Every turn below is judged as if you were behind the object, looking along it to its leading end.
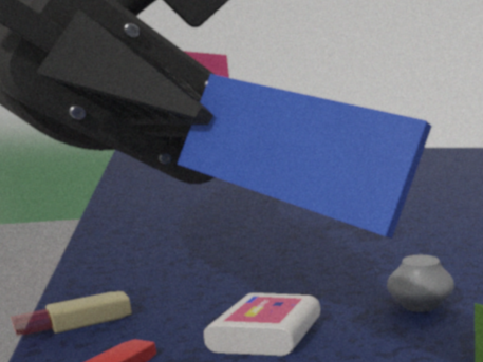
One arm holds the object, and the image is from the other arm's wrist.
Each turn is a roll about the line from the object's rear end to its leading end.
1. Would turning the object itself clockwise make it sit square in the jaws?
No
